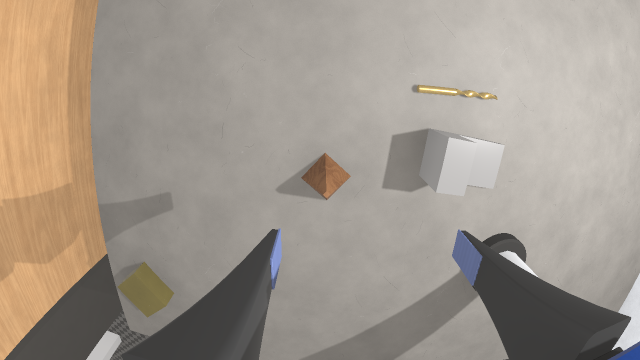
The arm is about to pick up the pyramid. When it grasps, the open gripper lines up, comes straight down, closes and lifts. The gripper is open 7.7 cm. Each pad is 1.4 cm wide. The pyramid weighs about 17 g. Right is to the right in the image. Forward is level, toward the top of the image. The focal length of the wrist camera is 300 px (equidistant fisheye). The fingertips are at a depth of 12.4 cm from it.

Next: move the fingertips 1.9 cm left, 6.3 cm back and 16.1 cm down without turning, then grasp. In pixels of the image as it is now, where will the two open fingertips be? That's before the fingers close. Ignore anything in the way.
(286, 216) and (363, 218)

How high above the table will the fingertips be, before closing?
3.5 cm

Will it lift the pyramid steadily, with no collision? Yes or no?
No
